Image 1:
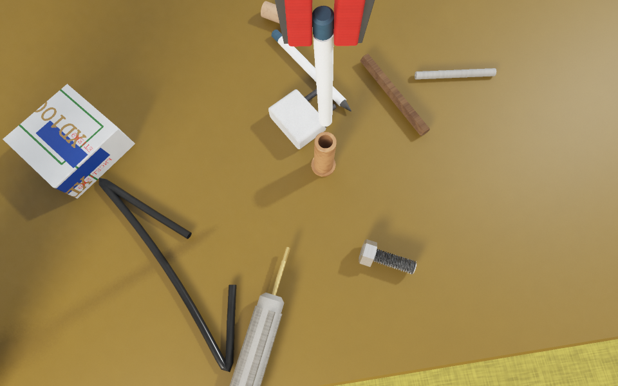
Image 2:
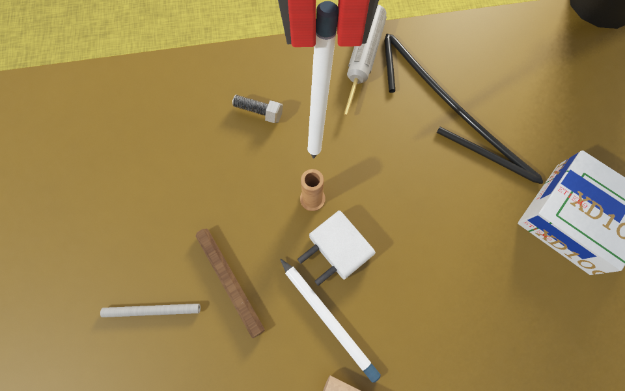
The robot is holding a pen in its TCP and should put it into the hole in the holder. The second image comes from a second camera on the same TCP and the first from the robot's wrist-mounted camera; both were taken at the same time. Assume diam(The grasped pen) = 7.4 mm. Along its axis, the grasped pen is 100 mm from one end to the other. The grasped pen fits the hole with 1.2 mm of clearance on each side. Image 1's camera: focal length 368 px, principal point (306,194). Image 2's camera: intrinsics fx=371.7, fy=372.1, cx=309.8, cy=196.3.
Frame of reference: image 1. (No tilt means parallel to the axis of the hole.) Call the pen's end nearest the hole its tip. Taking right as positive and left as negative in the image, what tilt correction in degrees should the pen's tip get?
-2°
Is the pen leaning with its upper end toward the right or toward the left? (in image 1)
Its upper end is leaning toward the left.
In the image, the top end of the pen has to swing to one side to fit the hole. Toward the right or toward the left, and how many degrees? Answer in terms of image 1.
Toward the right, 2°
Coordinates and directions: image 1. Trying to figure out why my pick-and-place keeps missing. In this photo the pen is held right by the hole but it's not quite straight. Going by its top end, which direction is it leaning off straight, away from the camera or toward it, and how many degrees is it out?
Toward the camera, 6°
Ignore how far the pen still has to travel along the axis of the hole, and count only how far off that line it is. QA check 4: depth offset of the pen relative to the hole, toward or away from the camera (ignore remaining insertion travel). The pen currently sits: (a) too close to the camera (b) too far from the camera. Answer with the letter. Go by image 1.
a
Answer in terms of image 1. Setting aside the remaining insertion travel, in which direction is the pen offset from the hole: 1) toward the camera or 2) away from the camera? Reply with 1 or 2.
1
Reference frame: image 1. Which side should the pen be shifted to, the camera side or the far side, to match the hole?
The far side, 3 mm.
